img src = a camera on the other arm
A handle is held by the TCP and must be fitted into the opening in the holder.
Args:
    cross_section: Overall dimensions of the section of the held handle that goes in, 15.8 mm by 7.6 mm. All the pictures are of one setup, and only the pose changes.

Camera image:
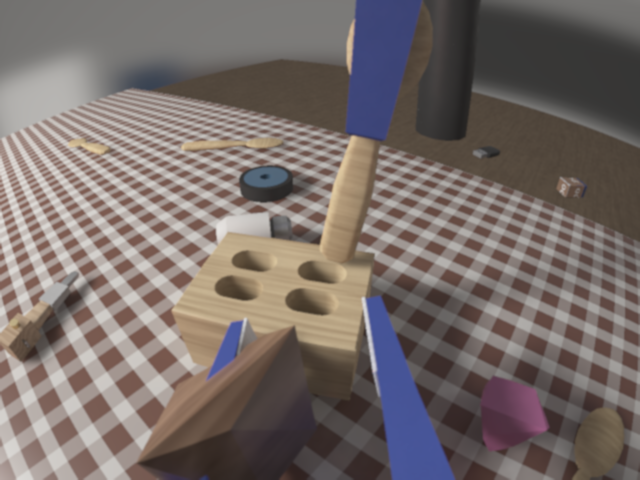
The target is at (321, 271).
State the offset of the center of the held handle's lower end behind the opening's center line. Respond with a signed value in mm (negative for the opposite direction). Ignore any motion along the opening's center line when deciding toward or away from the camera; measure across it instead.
5.4
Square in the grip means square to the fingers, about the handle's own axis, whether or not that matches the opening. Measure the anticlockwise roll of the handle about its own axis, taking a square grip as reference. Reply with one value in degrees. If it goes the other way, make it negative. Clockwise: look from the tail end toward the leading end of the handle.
0
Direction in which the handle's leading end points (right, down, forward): [-0.17, 0.78, 0.60]
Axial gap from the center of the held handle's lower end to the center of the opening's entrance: 3.4 mm

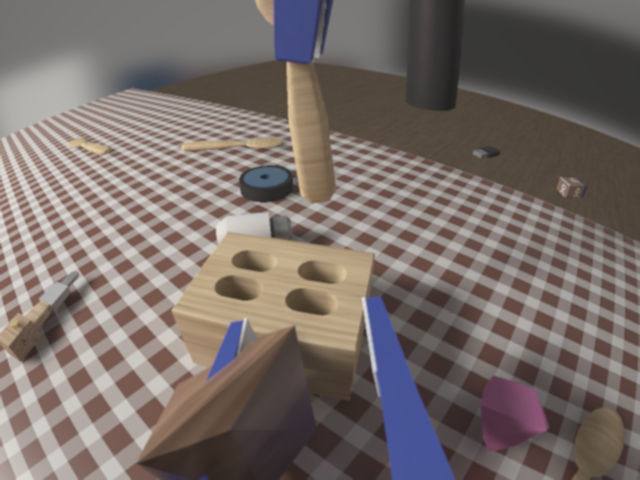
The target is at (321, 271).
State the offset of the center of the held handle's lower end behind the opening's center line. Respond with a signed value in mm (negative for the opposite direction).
18.3
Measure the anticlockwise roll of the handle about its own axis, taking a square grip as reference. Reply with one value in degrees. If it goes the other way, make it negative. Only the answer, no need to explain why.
17
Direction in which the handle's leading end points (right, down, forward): [0.13, 0.85, 0.51]
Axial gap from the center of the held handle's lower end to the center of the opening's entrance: 26.2 mm

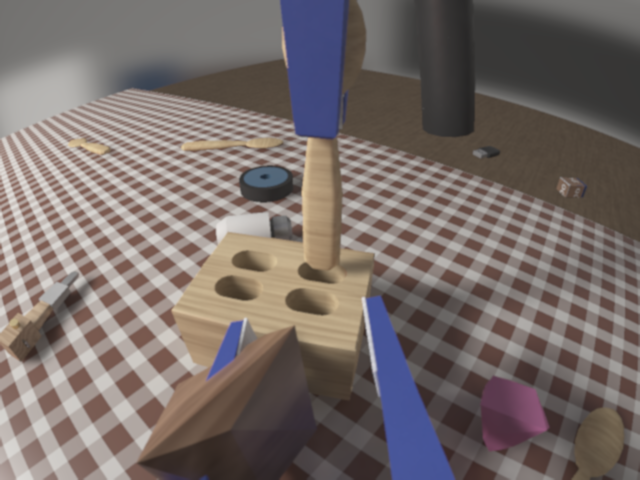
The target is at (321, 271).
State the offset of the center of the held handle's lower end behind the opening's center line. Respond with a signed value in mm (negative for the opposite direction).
0.0
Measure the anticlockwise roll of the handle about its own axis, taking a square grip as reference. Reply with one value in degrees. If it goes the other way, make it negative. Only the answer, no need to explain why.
0
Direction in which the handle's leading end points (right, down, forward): [0.00, 0.82, 0.58]
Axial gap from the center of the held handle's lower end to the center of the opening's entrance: 3.3 mm

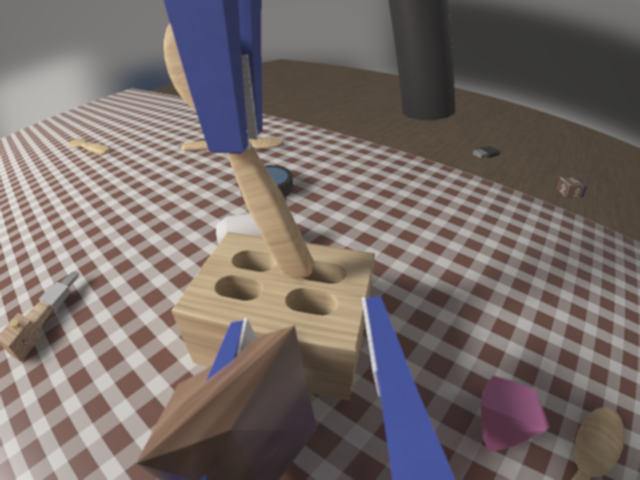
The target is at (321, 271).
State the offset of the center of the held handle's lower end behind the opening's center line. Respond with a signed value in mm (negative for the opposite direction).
-4.3
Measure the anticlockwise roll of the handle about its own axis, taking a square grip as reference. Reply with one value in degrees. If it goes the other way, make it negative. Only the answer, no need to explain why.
1
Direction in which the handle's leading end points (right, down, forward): [0.36, 0.81, 0.46]
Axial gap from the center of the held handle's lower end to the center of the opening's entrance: 2.6 mm

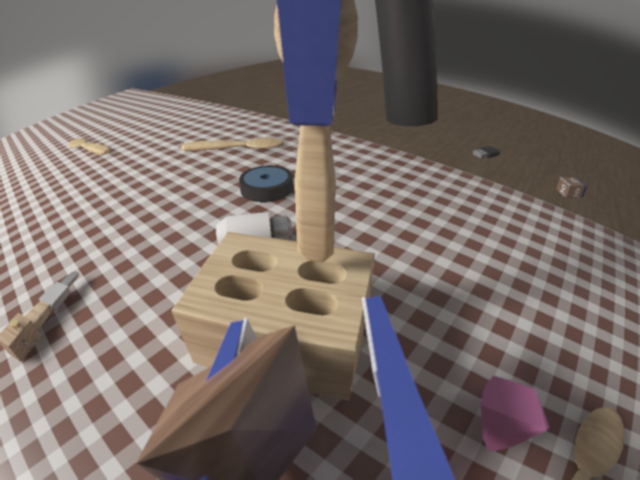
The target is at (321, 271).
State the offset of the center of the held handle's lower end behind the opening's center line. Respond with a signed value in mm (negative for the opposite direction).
0.6
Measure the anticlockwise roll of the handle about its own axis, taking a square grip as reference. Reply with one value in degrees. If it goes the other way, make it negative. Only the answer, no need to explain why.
-8
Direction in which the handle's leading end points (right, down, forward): [0.00, 0.82, 0.58]
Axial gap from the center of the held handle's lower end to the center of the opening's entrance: 7.7 mm

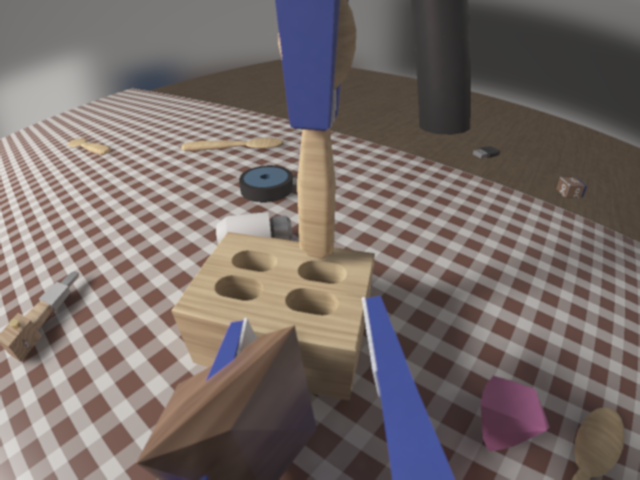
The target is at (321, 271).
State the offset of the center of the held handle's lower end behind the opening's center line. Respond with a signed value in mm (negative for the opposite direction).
8.4
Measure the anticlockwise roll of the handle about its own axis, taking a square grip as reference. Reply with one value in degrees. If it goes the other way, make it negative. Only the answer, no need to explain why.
-2
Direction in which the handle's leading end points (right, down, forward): [0.00, 0.82, 0.58]
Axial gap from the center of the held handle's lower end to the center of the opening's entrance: 3.2 mm

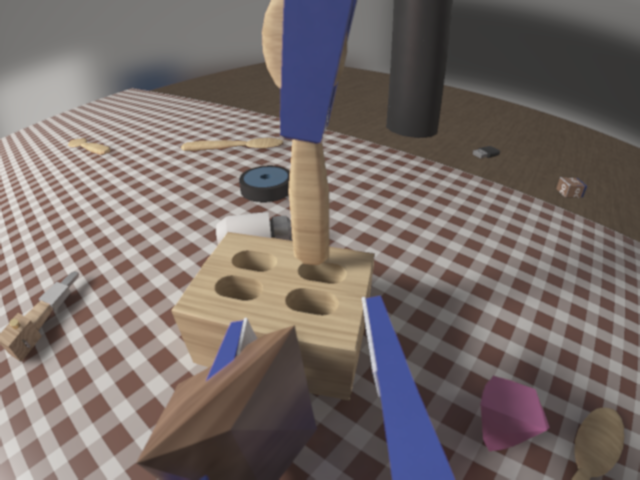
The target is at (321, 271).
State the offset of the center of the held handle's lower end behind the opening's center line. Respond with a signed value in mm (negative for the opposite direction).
4.1
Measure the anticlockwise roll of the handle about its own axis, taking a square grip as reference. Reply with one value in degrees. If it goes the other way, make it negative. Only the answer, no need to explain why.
0
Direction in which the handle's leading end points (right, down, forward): [0.01, 0.78, 0.62]
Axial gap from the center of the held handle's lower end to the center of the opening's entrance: 2.9 mm

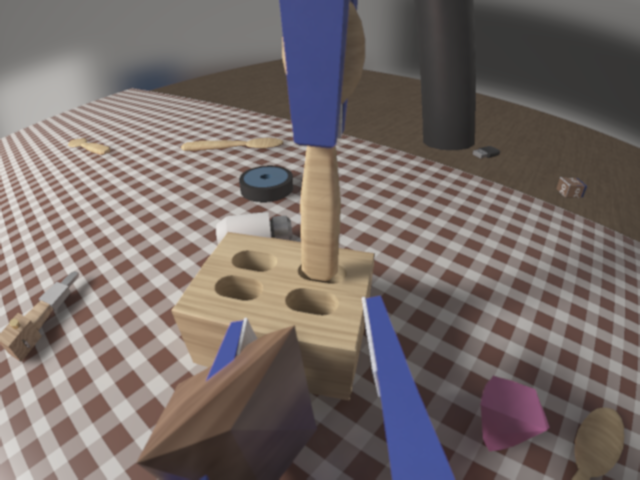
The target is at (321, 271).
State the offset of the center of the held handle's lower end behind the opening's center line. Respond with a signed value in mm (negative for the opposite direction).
-3.4
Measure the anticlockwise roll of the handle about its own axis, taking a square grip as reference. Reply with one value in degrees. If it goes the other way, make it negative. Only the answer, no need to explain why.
0
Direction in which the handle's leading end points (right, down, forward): [-0.01, 0.84, 0.55]
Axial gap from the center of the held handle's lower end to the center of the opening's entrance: 0.2 mm
